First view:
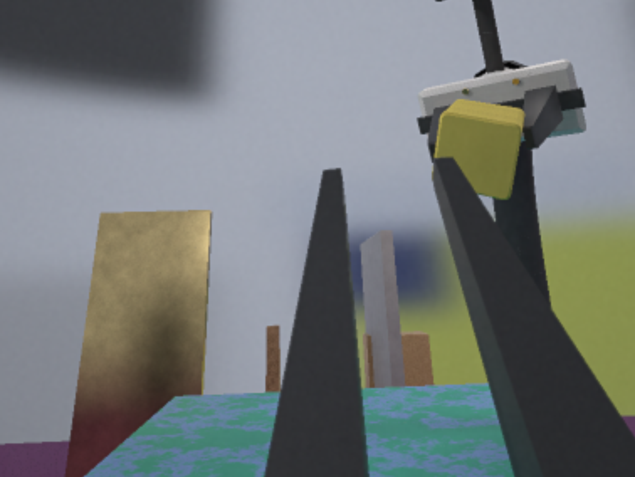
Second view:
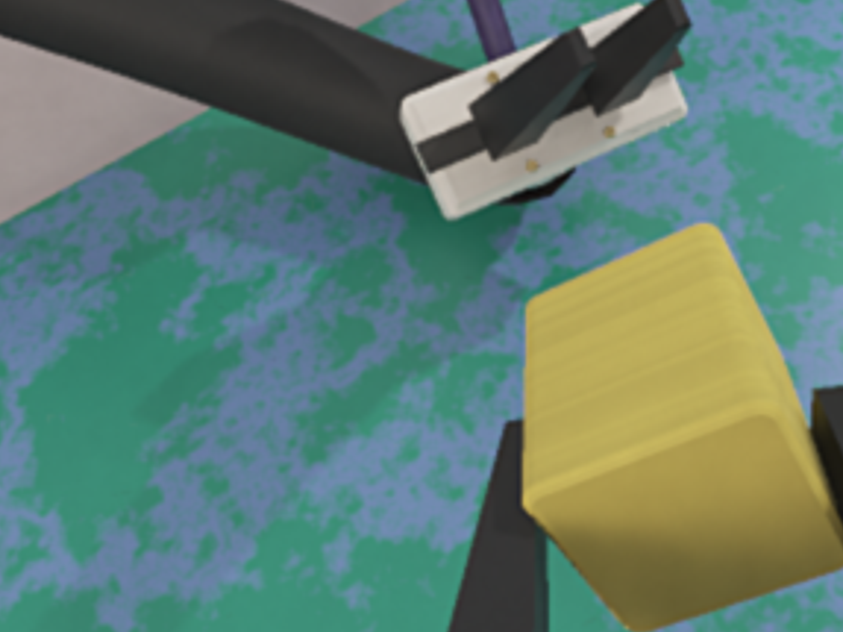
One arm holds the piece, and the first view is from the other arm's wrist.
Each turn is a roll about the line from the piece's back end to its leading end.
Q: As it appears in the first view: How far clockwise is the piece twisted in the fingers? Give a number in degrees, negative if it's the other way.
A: +21

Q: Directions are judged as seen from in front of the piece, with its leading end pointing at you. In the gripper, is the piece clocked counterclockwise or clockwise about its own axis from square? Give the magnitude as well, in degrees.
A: 21° clockwise

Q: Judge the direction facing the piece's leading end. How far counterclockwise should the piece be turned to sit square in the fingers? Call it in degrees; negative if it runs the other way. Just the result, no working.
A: +21

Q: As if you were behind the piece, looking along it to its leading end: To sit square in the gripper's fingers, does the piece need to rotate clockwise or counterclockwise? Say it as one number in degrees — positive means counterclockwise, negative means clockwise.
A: -21

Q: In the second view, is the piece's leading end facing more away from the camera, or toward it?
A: Away
